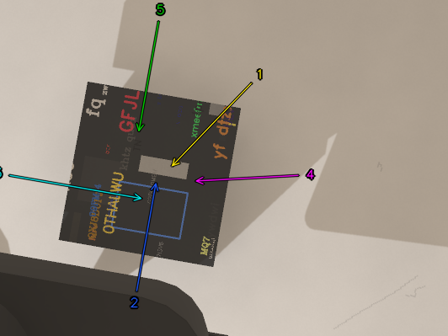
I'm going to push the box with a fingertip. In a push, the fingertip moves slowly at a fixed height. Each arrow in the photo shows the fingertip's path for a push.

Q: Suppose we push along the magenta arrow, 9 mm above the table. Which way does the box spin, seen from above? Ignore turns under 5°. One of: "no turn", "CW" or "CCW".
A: no turn
